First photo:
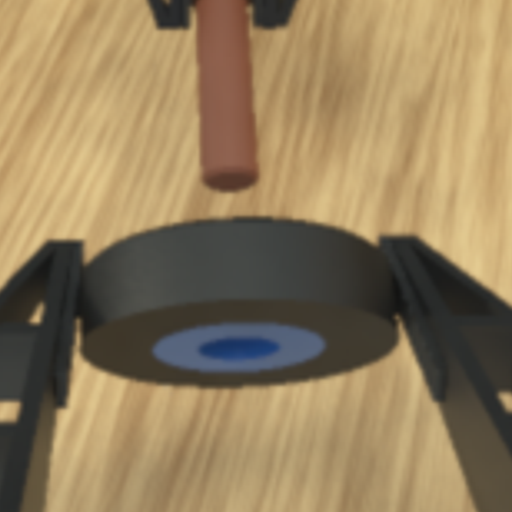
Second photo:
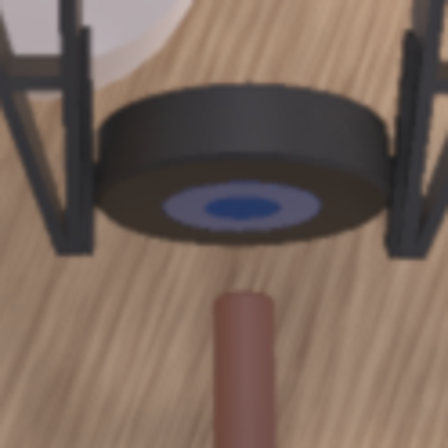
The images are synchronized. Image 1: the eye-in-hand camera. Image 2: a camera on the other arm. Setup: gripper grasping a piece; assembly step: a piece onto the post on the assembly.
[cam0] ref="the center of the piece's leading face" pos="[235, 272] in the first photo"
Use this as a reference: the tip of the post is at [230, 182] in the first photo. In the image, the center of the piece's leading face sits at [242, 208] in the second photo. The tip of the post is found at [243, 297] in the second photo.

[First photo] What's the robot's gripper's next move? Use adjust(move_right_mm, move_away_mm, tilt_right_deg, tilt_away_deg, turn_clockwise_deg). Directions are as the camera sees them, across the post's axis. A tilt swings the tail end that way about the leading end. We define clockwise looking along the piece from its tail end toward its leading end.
adjust(0.0, -0.3, 0, 0, 0)
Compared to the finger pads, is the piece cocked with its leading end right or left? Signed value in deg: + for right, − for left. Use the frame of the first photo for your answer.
0
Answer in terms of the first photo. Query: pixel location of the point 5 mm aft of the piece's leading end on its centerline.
[236, 310]
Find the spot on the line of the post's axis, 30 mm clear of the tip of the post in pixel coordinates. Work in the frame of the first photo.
[241, 414]
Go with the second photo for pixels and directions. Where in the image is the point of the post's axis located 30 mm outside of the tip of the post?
[241, 87]
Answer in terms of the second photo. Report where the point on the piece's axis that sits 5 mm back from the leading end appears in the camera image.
[241, 173]
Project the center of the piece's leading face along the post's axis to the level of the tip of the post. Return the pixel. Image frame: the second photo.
[243, 297]
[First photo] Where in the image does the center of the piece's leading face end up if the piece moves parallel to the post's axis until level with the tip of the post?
[230, 183]
